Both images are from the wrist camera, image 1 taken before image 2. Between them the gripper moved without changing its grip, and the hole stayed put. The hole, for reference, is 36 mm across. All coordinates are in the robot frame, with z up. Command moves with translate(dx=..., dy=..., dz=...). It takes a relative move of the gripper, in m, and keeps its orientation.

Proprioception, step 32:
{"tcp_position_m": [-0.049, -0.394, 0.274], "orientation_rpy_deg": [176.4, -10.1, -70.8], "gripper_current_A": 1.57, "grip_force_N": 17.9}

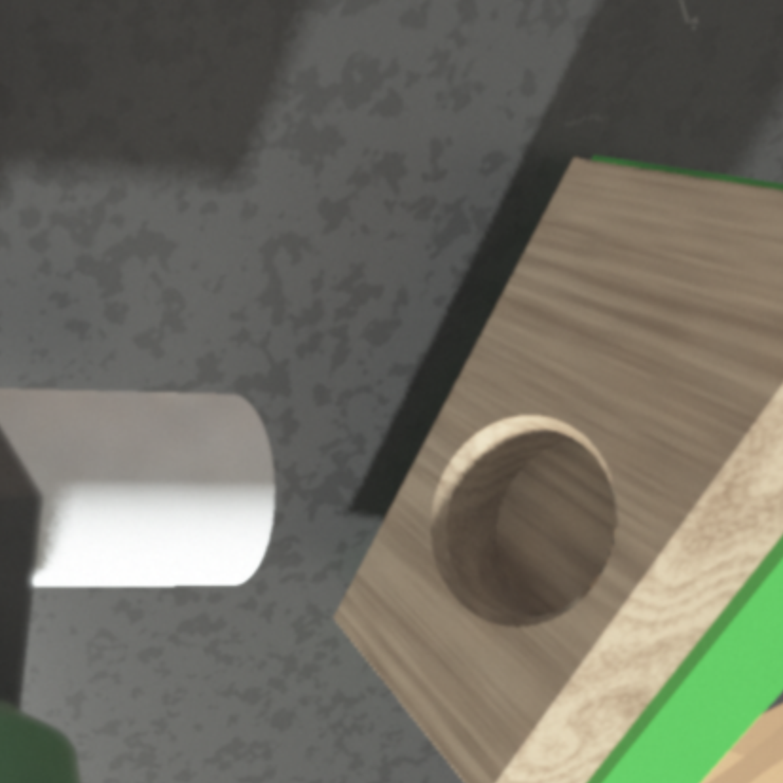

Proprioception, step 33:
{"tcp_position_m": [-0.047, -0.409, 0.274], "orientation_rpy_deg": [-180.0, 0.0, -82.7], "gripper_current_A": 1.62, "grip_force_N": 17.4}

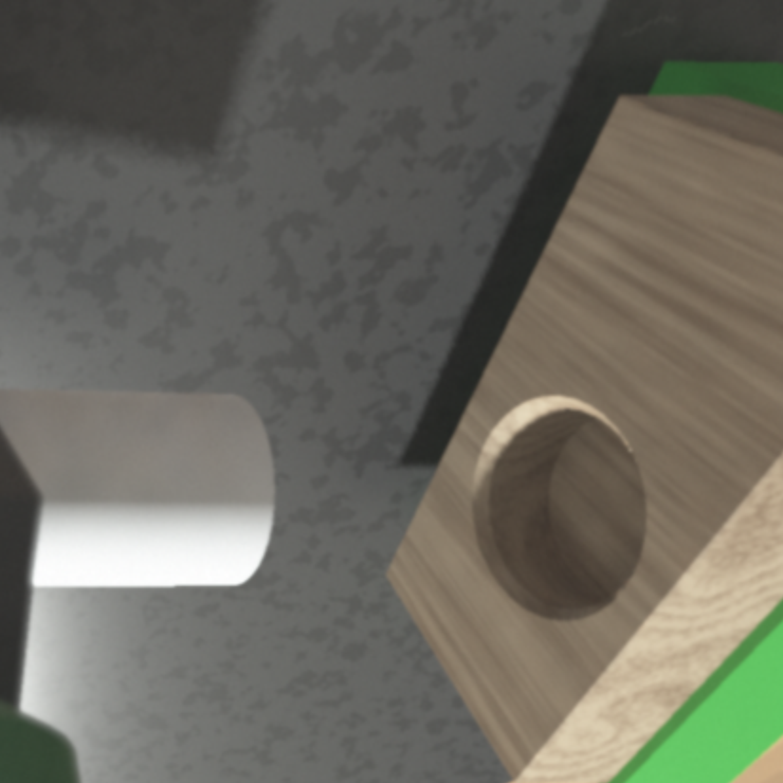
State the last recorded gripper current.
1.62 A
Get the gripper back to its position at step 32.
translate(dx=-0.002, dy=0.015, dz=0.000)
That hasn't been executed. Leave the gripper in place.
translate(dx=0.000, dy=0.000, dz=0.000)
